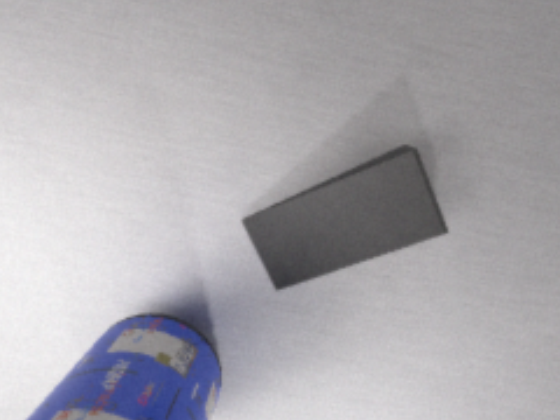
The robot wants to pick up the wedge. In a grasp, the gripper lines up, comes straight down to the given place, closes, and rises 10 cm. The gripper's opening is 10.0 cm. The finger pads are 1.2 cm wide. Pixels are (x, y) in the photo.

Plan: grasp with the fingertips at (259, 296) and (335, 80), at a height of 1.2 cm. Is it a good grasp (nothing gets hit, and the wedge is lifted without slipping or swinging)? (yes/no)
no
